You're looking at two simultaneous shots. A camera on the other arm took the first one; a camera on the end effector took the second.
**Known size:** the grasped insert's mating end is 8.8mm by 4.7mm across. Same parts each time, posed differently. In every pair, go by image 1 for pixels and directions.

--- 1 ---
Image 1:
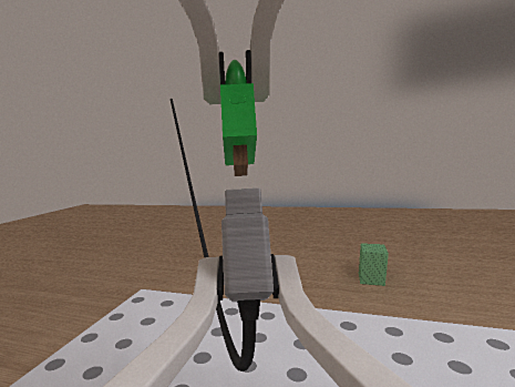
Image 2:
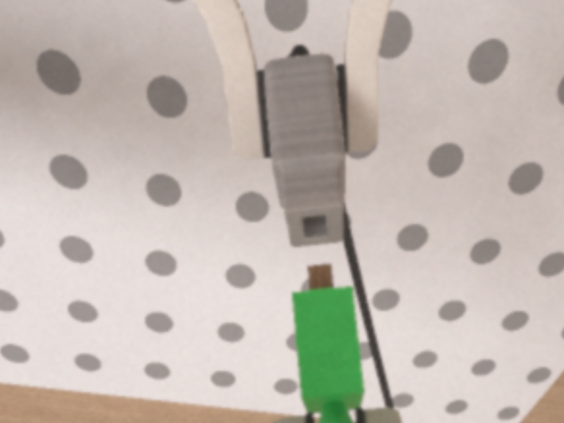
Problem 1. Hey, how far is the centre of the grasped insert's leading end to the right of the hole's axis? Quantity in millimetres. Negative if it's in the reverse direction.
0
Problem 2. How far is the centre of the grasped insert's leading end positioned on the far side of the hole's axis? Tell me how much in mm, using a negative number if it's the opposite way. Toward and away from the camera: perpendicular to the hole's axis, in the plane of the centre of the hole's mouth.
0
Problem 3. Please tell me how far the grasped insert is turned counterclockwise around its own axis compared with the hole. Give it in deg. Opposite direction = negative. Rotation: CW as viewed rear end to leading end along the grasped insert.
0
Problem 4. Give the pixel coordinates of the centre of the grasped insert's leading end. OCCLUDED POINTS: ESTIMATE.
(240,170)

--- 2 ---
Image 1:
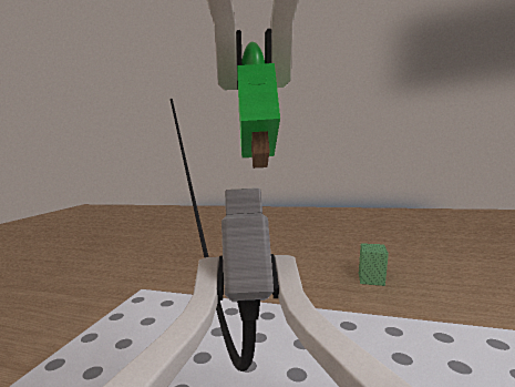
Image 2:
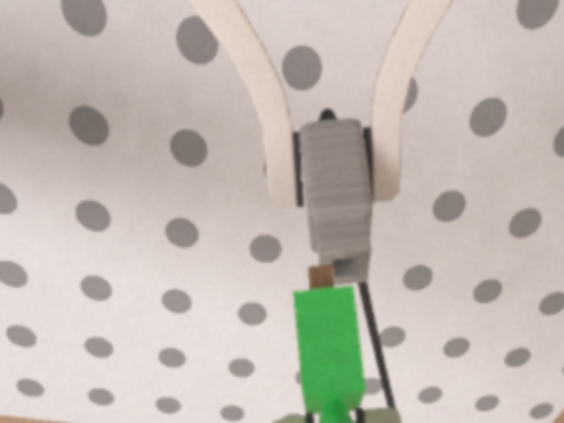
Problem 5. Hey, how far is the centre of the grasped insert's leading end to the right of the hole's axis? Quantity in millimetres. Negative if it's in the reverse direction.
7
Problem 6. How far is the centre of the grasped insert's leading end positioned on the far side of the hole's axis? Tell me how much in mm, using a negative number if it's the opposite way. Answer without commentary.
-11
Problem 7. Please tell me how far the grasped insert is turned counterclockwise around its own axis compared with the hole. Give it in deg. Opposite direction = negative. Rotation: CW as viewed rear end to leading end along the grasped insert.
-1
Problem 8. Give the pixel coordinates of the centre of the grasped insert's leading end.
(260,161)

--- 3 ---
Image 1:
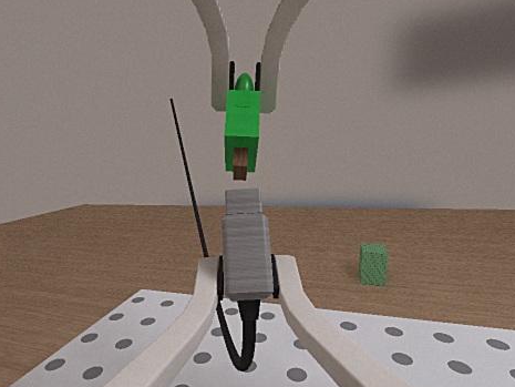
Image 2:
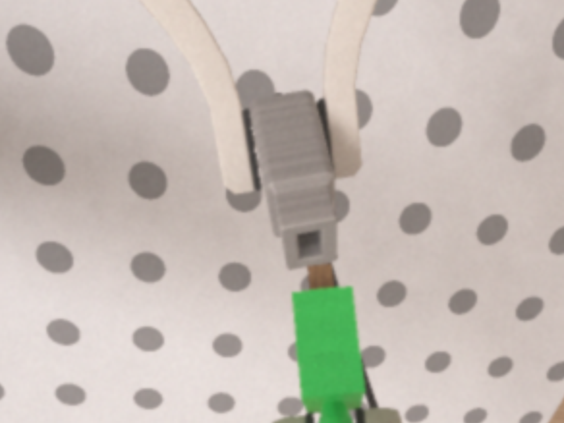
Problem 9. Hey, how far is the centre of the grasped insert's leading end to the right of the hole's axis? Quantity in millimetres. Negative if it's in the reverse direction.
0
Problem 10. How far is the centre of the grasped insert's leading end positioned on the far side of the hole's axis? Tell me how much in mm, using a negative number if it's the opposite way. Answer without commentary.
-2
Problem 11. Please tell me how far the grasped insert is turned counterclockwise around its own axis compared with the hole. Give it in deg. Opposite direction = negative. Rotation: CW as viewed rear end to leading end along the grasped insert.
1
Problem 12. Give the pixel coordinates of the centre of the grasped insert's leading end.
(239,173)
